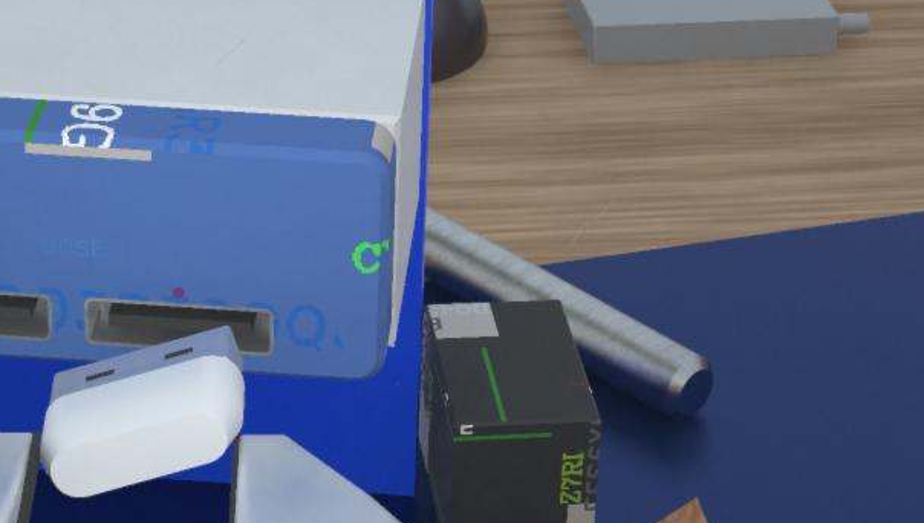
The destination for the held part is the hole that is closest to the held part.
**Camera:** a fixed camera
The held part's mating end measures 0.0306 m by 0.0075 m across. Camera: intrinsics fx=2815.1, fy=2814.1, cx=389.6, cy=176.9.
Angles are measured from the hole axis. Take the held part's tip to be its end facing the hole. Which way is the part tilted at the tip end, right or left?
Left

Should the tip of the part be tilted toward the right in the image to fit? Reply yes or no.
yes

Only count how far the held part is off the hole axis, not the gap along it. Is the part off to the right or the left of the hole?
It's off to the left.

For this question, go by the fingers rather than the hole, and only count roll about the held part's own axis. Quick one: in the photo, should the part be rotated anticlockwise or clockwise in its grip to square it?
It should be rotated clockwise in its grip.

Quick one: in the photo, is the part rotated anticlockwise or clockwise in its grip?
It's rotated anticlockwise in its grip.

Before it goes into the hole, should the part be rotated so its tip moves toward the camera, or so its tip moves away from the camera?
It should be rotated so its tip moves toward the camera.

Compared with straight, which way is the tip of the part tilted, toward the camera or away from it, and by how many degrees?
Away from the camera, 5.1°

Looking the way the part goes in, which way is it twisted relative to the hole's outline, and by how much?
Counterclockwise, 18.3°
